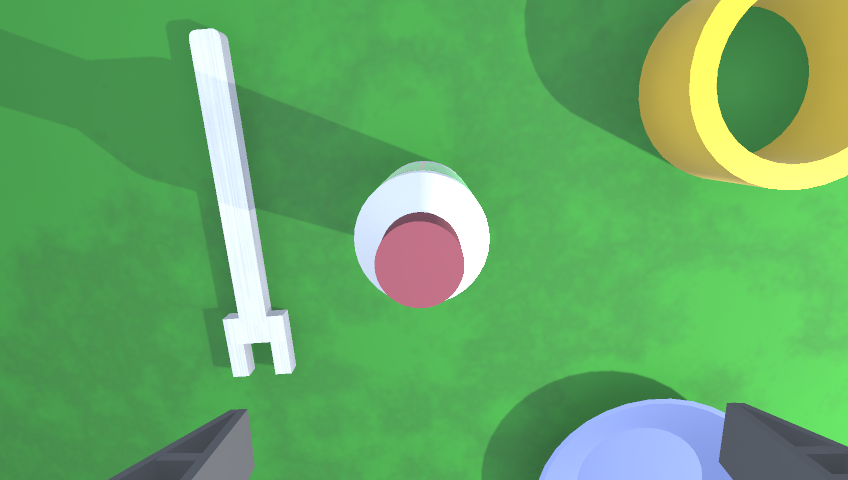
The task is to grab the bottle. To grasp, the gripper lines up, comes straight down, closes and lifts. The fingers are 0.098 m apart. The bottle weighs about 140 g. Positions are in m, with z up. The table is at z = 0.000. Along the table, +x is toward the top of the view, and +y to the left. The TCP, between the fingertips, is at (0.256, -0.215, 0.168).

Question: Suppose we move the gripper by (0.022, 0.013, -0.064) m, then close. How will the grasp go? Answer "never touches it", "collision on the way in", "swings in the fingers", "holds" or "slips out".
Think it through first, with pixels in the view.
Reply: Open fingertips: (280, 257) and (572, 252)
Their height above the table: 0.104 m
Way in: clear.
The fingers overlap it by 0.012 m from their tips.
Width at the pads: 0.027 m
Once gripped, the pads press on it head-on.
Weight: about 140 g
Center of mass: (423, 224), 0.001 m horizontally from the middle of where it's gripped
The pads can hold that.
Answer: holds
